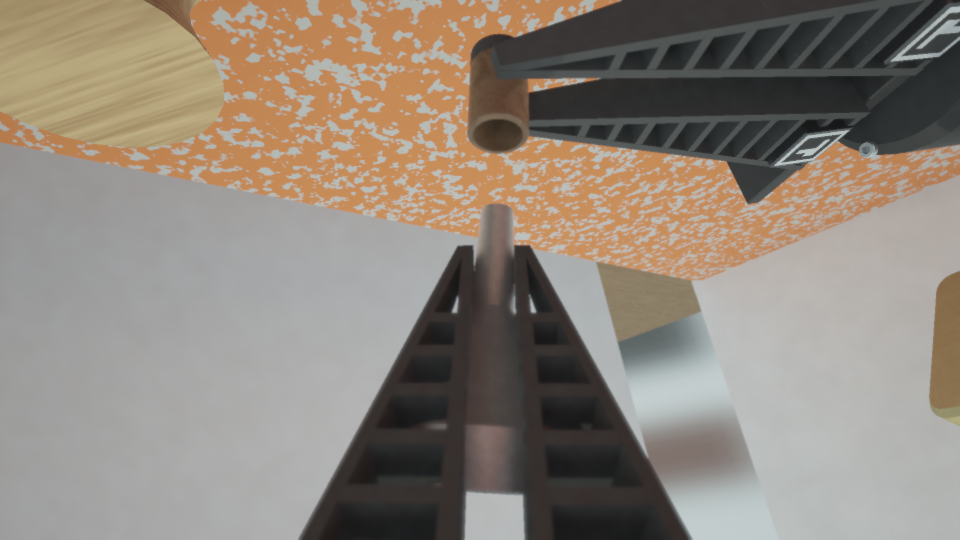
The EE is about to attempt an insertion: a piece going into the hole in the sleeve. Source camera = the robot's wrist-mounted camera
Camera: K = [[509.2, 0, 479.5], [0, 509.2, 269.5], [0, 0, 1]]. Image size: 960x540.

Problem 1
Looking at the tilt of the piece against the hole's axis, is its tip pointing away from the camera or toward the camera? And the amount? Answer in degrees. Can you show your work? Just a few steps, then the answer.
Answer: If it were straight, the piece would be seen about 60° from end-on
It's seen about 59° from end-on
Its rear end leans 60 - 59 = 1° toward the camera, so its tip points away from the camera
Final answer: Away, 1 deg
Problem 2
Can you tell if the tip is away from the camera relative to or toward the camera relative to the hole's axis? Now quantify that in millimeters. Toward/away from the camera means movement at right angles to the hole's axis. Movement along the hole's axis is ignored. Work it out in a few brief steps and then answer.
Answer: Tip at (497, 211), hole at (498, 135)
Gap along the axis ≈ 9.5 mm
Pushed straight in, it lands at (497, 180)
Its miss has a component of 44.0 px away from the camera
Scale that way ≈ 2.49 px/mm
Offset = 44.0 / 2.49 = 17.7 mm
Final answer: Away, 17.7 mm
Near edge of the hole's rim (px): (498, 118)
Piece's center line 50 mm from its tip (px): (486, 416)
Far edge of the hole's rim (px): (497, 151)
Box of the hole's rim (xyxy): [472, 118, 523, 151]
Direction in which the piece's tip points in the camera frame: [0.06, -0.91, 0.41]
